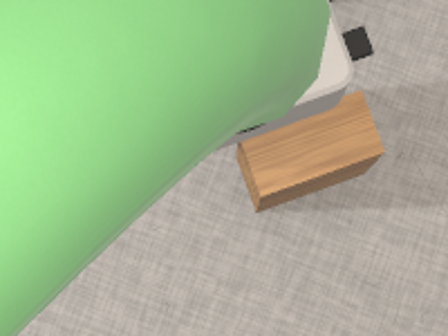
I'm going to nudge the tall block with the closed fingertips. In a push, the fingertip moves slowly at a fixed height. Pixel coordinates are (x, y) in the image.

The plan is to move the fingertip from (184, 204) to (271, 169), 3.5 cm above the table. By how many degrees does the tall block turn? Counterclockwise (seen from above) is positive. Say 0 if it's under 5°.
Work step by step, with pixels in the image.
In the image, it goes mostly right.
The center of mass is at (305, 155).
The push's line passes through the center of mass.
Pushing right, through the center of mass, slides it with almost no turn.
Answer: 0
